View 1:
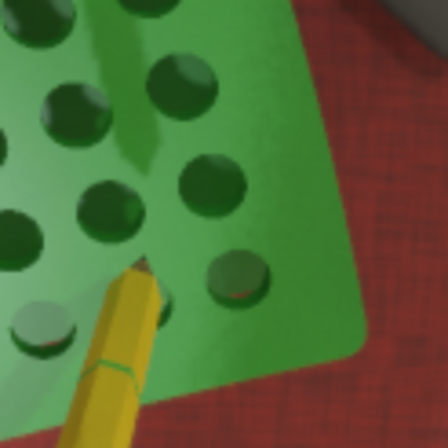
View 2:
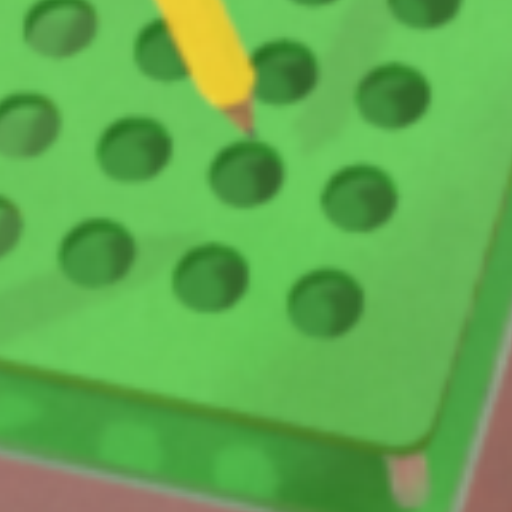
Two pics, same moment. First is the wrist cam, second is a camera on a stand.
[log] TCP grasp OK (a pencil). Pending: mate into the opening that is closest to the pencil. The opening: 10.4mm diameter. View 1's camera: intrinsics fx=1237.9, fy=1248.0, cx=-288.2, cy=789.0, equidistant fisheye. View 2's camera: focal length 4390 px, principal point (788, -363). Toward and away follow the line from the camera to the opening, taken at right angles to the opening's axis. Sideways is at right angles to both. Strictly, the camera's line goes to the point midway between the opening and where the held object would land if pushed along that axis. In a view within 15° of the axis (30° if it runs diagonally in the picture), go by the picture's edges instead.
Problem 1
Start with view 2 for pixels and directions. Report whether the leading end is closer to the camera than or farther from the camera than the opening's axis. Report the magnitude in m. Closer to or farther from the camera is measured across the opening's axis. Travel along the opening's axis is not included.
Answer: 0.0028 m closer

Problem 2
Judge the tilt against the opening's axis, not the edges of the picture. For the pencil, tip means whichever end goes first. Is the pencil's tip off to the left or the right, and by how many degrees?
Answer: The right, 7°

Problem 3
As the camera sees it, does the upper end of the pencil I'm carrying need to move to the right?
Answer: Yes

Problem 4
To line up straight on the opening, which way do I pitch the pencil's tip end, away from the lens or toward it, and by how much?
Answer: Away from the lens, 10°

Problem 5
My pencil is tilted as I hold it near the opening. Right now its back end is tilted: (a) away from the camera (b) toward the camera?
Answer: a
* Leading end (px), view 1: (144, 258)
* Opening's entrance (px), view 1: (110, 212)
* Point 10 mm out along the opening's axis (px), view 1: (116, 238)
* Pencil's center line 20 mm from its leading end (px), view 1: (128, 317)
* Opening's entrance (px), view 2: (246, 173)
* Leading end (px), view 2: (252, 136)
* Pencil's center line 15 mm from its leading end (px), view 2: (222, 72)
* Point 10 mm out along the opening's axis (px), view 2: (238, 140)
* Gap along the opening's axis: 0.0155 m
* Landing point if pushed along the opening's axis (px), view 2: (264, 187)
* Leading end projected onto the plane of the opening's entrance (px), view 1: (132, 216)

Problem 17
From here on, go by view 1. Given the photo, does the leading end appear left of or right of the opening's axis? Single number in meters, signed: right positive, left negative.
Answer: 0.0031

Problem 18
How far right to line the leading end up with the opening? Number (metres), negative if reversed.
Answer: -0.0031
